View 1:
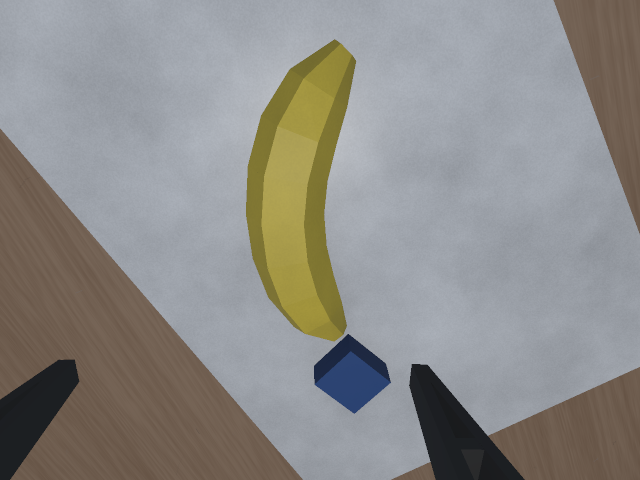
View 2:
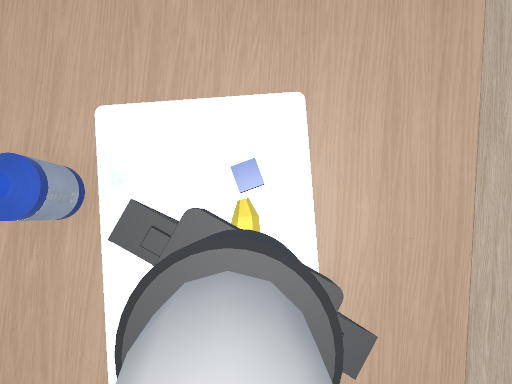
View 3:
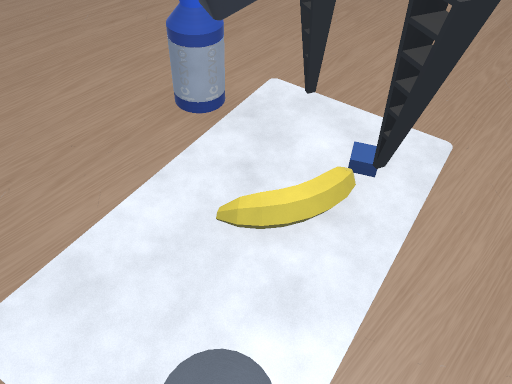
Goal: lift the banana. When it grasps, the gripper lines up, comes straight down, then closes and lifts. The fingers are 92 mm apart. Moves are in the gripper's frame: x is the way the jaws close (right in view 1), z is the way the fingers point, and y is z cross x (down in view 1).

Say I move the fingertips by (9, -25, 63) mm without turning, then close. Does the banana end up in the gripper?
No

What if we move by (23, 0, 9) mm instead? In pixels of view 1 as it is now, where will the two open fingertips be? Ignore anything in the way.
(173, 352) and (481, 356)
